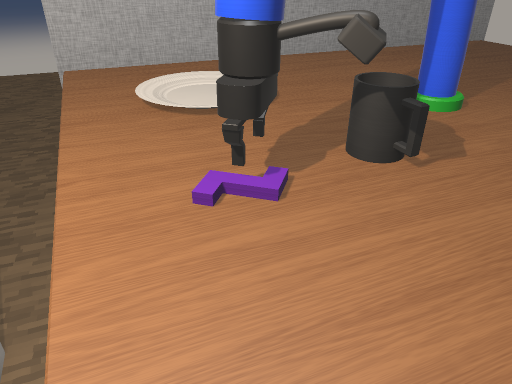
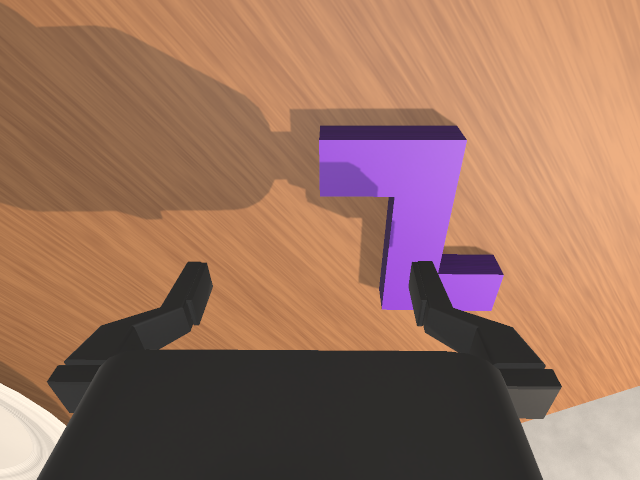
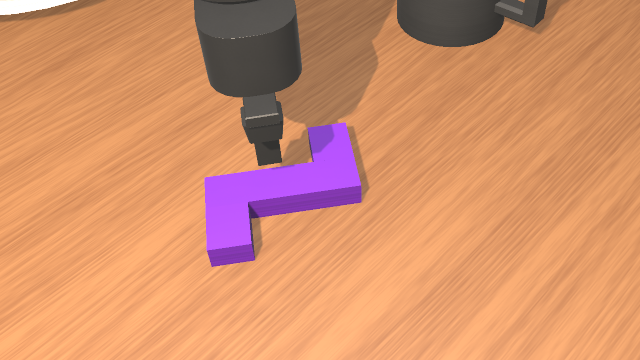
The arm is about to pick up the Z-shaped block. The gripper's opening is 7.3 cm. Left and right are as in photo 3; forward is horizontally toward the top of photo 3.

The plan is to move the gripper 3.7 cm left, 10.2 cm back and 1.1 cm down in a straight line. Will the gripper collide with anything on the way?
No
